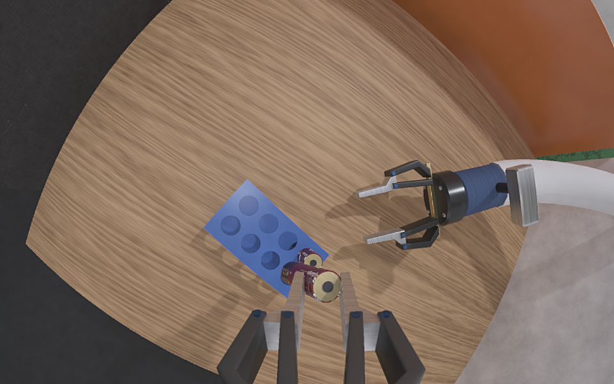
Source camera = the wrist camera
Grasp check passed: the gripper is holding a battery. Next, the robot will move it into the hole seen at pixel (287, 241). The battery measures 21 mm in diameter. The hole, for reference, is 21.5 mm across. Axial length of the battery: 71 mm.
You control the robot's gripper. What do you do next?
Swing the battery's rear end 6° to the left and 8° toward the bottom of the picture, pivoting on its leading end. Move the battery 9 mm to the right and 17 mm toward the top of the picture. Then push it straight in.
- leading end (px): (292,273)
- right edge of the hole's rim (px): (297,240)
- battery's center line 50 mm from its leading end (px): (314,282)
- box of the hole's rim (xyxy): [278, 231, 297, 250]
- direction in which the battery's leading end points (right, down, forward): [-0.38, 0.16, 0.91]
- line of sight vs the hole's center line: 14°
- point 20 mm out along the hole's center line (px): (291,244)
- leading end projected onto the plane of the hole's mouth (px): (280,256)
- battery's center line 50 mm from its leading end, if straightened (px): (307,293)
